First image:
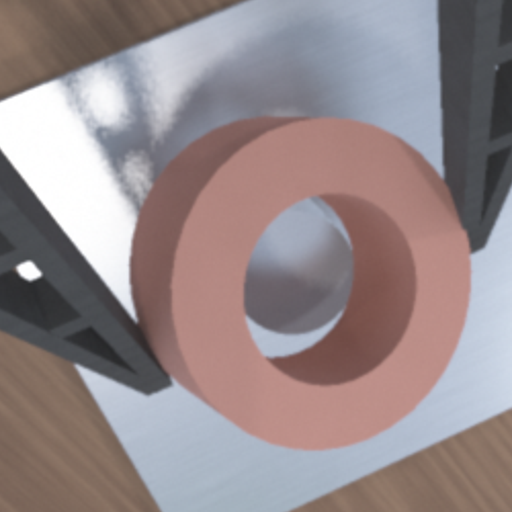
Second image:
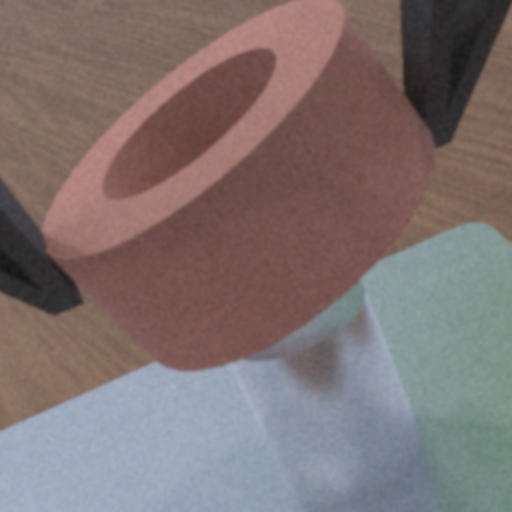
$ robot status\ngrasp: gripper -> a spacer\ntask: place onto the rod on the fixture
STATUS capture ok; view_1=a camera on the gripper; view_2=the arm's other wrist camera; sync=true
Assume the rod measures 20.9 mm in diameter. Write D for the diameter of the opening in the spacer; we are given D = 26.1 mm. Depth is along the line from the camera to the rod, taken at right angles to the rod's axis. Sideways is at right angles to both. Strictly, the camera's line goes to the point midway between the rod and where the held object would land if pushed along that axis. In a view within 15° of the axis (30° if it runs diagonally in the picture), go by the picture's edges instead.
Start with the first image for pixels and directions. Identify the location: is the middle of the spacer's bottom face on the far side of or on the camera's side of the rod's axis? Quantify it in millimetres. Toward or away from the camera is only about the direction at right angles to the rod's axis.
Camera's side, 5.6 mm
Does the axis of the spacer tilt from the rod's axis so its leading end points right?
No
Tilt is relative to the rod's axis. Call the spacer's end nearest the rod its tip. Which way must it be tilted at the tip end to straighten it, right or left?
right
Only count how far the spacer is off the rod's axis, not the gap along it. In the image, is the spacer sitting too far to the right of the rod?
No
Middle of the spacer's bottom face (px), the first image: (277, 272)
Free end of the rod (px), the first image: (293, 274)
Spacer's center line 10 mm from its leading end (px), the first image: (305, 282)
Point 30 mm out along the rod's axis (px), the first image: (328, 330)
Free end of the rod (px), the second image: (292, 315)
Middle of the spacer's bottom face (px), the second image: (285, 238)
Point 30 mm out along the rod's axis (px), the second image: (206, 114)
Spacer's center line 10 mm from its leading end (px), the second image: (236, 180)
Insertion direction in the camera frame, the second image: [0.31, 0.79, 0.53]
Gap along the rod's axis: 13.1 mm
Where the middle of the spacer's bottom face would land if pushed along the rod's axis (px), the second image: (320, 322)
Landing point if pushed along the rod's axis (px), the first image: (265, 251)
